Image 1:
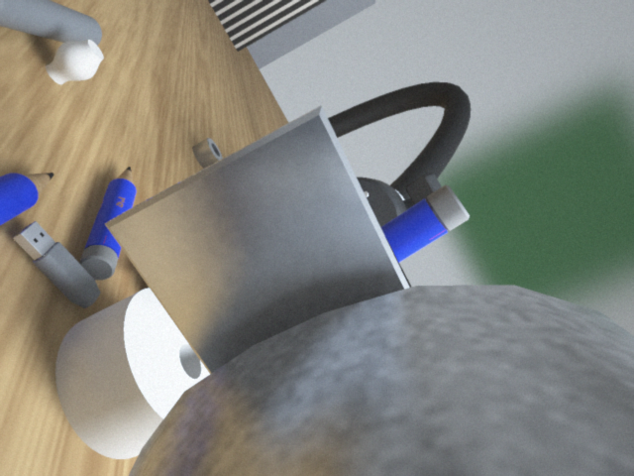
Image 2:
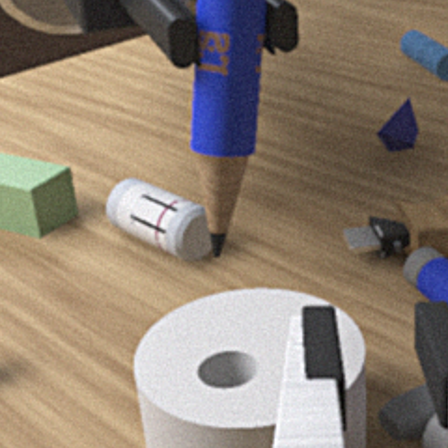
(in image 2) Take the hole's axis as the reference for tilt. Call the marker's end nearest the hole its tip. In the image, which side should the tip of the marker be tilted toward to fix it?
Right
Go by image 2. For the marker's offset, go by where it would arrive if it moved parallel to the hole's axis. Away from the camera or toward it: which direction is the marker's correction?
Away from the camera.
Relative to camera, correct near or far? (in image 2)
Far
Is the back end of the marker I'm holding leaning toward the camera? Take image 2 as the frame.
No.
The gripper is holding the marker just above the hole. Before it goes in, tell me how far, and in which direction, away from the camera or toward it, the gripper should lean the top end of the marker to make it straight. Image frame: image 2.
9.2 degrees, toward the camera
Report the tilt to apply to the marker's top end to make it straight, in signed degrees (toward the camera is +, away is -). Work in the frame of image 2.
+9.2°
